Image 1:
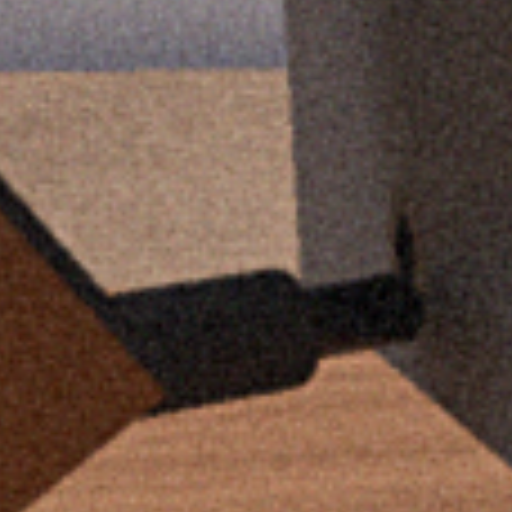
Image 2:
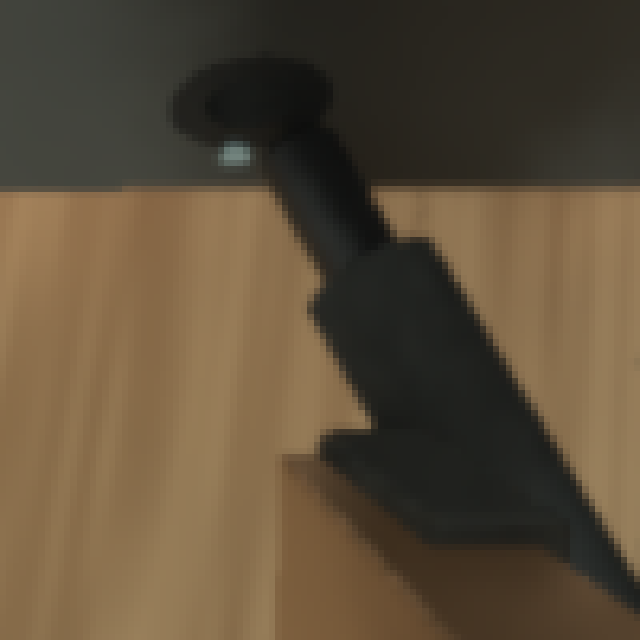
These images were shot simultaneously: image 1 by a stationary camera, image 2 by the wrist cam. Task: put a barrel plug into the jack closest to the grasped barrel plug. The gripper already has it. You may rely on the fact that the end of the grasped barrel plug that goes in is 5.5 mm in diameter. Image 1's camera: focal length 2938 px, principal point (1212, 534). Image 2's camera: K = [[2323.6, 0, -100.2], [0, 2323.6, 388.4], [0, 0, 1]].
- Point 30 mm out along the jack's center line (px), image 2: (302, 534)
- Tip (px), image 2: (292, 143)
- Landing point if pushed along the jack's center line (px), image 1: (420, 304)

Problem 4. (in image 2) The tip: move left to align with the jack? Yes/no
Yes

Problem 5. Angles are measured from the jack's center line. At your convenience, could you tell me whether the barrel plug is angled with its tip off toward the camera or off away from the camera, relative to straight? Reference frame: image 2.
Toward

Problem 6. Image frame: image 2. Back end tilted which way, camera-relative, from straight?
Away from the camera.
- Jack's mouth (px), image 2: (250, 103)
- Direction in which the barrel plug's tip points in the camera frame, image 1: [0.63, -0.21, 0.75]
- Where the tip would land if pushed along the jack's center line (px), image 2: (290, 132)
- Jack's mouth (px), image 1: (406, 252)

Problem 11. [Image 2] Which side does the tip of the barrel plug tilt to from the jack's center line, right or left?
Left

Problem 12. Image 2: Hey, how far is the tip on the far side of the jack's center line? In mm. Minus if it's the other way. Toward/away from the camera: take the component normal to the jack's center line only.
4.2

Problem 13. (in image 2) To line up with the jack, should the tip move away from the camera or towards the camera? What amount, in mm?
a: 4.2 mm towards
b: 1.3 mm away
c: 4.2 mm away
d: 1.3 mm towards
a
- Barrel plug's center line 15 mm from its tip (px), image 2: (402, 331)
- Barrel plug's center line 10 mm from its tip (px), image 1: (295, 326)
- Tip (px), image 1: (409, 305)
